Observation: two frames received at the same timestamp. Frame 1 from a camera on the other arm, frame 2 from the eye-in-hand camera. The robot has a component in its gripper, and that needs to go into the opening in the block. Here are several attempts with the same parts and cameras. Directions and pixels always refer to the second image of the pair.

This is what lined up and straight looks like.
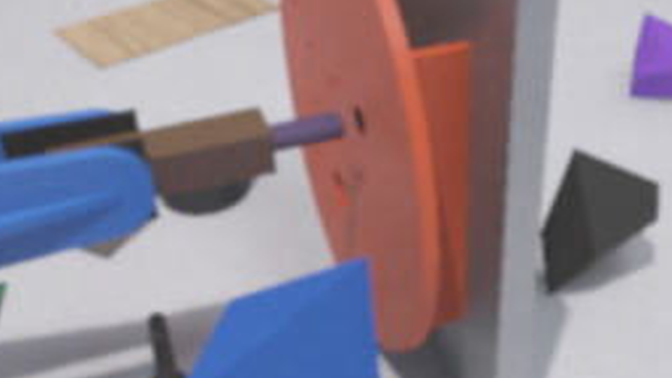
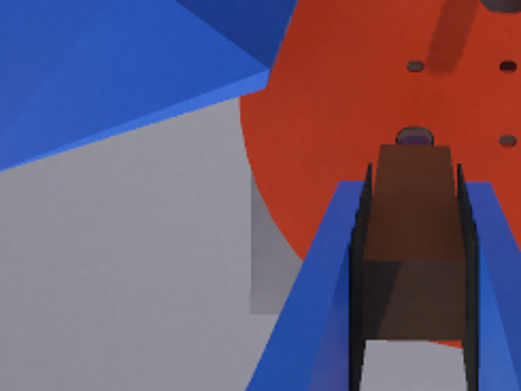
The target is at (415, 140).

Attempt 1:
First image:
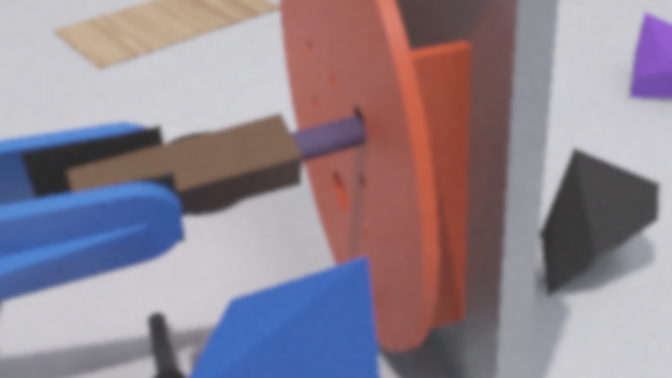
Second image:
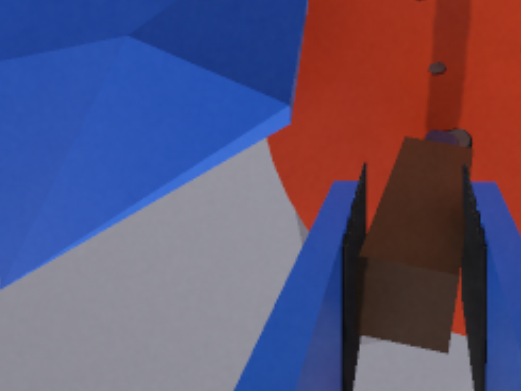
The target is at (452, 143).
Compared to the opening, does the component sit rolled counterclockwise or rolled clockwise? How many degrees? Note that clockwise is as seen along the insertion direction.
clockwise, 20°
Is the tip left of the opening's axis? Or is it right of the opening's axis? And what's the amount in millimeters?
left, 2.6 mm
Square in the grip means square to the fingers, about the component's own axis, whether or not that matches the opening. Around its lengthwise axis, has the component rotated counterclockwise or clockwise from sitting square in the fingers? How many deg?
clockwise, 8°

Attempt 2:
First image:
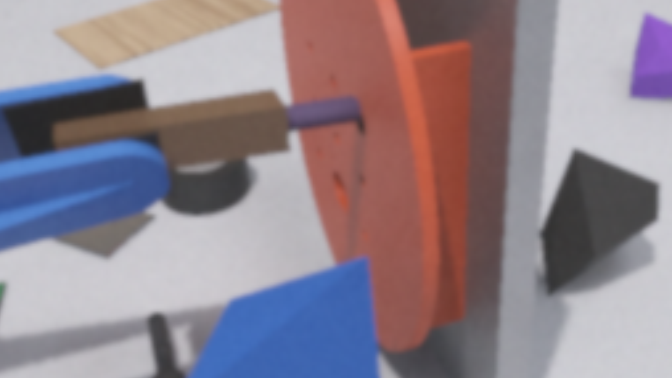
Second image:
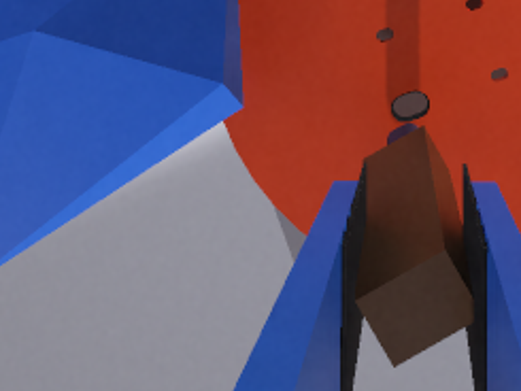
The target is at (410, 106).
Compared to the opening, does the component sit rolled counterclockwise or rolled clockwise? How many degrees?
counterclockwise, 10°
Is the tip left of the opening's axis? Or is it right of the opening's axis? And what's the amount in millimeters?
left, 1.6 mm
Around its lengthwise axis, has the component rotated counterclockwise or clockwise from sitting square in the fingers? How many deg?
counterclockwise, 29°
